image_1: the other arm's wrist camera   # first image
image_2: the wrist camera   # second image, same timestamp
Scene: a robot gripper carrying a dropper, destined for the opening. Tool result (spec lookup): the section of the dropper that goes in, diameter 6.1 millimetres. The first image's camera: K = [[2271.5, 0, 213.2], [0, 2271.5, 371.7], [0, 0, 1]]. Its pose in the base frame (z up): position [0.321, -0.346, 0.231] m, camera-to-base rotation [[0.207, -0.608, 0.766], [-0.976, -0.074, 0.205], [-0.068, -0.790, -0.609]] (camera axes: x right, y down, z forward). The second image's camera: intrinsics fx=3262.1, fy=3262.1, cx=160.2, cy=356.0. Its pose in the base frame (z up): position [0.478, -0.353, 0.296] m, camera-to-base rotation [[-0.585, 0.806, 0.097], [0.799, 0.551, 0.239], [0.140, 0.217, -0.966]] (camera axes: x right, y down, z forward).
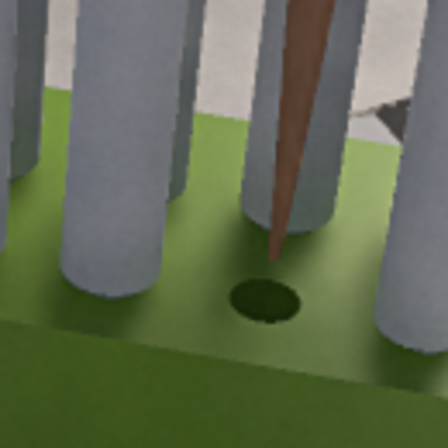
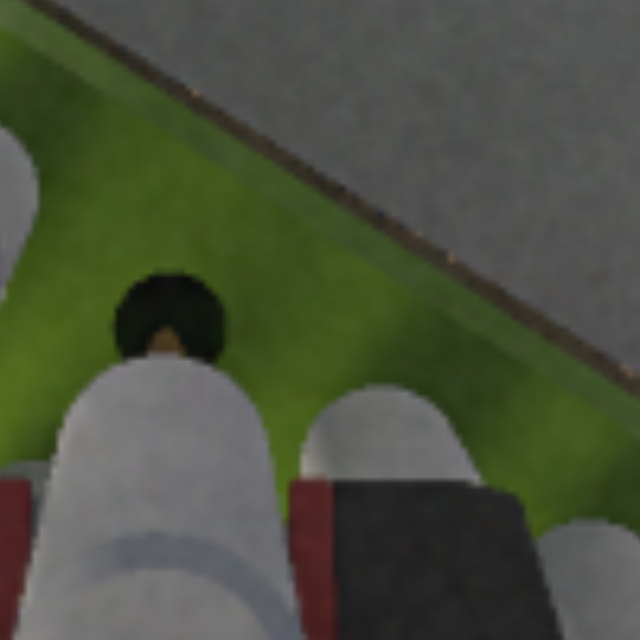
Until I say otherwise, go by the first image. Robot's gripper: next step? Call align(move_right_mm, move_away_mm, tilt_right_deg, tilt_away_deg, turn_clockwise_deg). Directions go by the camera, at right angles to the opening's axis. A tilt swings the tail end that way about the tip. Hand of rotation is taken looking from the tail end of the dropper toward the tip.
align(-0.3, -0.1, 0, 0, 0)
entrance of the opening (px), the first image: [265, 300]
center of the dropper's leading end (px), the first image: [274, 257]
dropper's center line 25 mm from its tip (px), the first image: [306, 31]
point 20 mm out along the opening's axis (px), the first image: [289, 128]
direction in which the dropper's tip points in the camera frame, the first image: [-0.10, 0.77, 0.63]
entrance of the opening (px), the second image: [170, 328]
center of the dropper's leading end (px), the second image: [165, 338]
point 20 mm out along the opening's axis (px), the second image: [171, 372]
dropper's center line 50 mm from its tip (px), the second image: [162, 477]
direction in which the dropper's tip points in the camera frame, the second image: [0.00, -0.13, 0.99]
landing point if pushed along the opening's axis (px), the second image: [165, 328]
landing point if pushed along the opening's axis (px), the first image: [268, 300]
